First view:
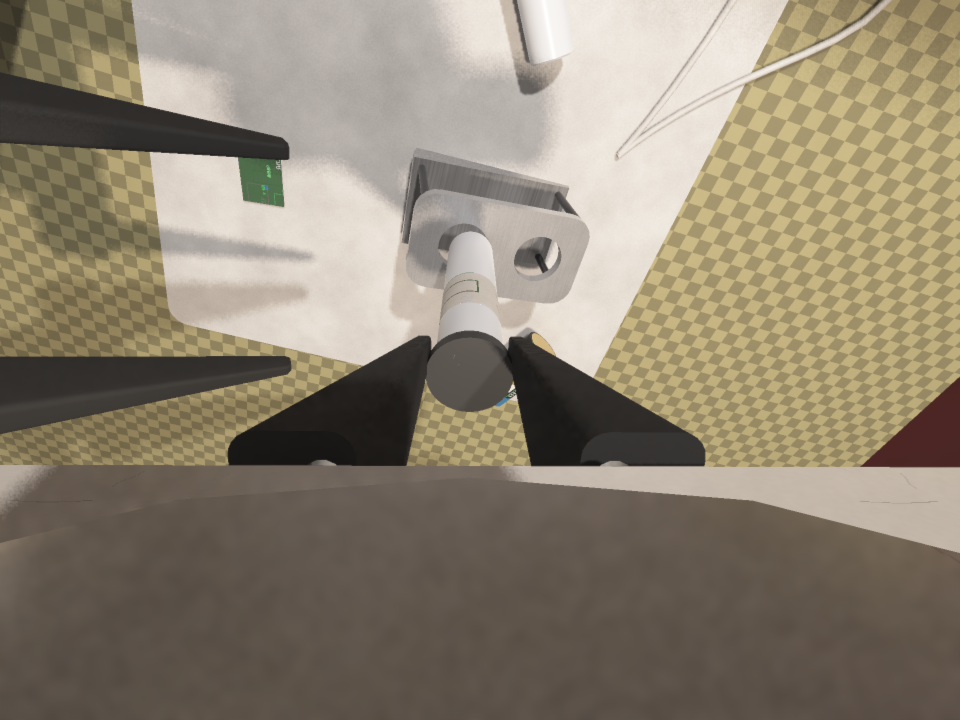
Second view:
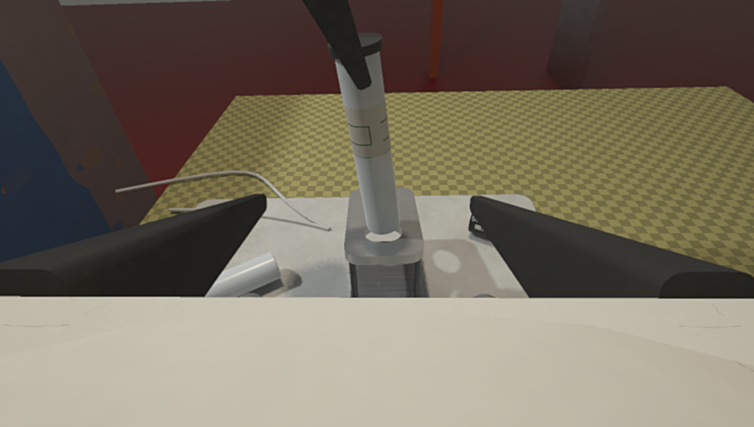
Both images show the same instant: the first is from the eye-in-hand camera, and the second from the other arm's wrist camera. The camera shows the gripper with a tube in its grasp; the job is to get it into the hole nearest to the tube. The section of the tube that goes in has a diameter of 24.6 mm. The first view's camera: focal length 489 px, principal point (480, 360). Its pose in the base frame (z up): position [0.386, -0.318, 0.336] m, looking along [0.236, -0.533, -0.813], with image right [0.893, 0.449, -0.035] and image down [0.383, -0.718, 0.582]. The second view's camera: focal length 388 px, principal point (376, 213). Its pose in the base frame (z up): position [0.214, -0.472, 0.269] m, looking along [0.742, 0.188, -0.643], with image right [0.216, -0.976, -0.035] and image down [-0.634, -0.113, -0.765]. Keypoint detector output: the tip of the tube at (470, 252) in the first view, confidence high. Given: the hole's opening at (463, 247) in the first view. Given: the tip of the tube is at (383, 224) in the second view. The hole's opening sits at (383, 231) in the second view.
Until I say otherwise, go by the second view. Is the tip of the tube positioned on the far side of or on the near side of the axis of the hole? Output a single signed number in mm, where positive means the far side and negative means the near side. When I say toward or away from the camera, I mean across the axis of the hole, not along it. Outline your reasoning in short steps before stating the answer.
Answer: The second view: tip at (383, 224), hole at (383, 231)
The first view: tip at (470, 252), hole at (463, 247)
Let g be the gap along the axis, d the offset away from the second view's camera, and s the offset to the right in the second view
s ≈ 0.8 mm
In the second view it looks 5.1 mm out along the axis: 0.84 g + 0.54 d = 5.1
In the first view it looks 3.3 mm across the axis (right is positive): 0.9 d - 0.43 s = 3.3
Solving: g = 3.5 mm, d = 4.0 mm
Final answer: 4.0
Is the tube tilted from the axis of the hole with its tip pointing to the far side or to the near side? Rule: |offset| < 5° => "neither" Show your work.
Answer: If it were straight, the tube would be seen about 58° from end-on
It's seen about 50° from end-on
Its back end leans 58 - 50 = 8° to the near side, so its tip points to the far side
Final answer: Far side
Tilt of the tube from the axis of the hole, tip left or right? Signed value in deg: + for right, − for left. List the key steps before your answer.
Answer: Tip at (383, 224)
50 mm back along its center line: (374, 167)
If it were straight, that would be at (381, 161)
The difference has a component of 7.1 px left
At about 1.5 px/mm, that's 7.1 / 1.5 = 4.7 mm
Its back end leans asin(4.7 / 50) = 5° that way, so its tip points right
Final answer: 5
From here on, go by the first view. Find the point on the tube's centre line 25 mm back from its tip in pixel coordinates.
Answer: (470, 268)
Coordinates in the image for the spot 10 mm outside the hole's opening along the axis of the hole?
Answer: (465, 255)
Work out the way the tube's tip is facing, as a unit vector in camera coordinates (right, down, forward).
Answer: [-0.01, -0.51, 0.86]
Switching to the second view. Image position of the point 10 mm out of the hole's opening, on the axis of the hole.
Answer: (382, 219)
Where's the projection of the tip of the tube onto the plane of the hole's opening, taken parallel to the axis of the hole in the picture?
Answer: (384, 228)
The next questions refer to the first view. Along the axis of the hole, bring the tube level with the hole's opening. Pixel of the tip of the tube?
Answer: (469, 250)
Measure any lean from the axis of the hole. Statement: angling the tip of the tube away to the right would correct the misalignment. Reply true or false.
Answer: false
